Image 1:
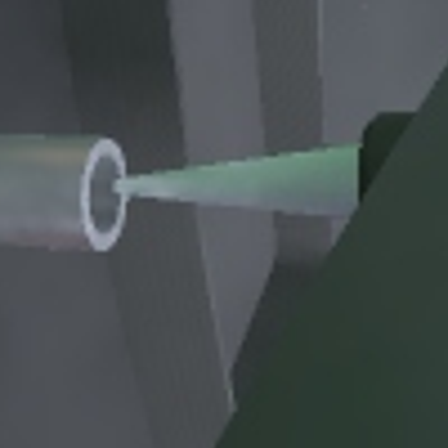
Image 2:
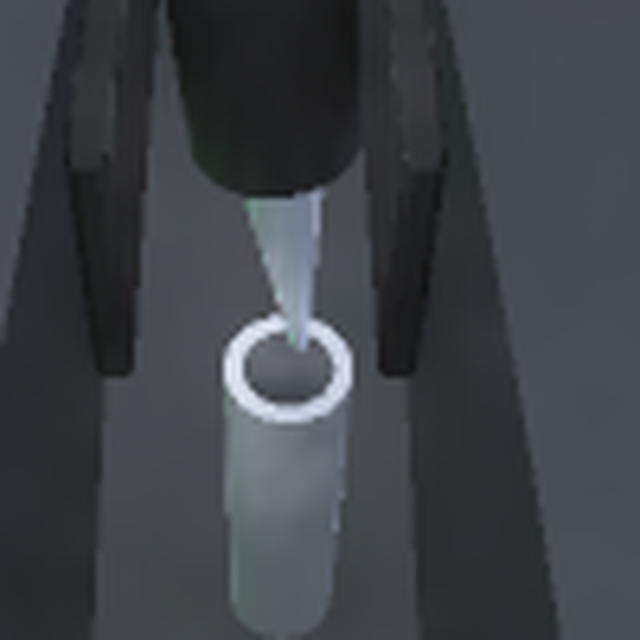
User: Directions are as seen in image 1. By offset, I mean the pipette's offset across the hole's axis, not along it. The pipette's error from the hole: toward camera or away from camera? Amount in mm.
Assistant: Away from camera, 2.2 mm.

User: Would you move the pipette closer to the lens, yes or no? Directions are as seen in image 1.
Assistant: Yes

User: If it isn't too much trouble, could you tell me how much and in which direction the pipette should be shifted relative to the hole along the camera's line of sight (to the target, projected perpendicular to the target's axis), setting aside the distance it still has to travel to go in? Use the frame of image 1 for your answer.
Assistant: 2.2 mm toward the camera

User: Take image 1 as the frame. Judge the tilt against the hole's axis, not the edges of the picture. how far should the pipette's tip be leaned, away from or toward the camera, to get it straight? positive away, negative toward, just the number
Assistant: -3°

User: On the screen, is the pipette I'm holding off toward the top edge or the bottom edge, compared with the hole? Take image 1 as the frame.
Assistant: top

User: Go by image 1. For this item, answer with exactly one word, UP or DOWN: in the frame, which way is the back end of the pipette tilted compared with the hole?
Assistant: UP
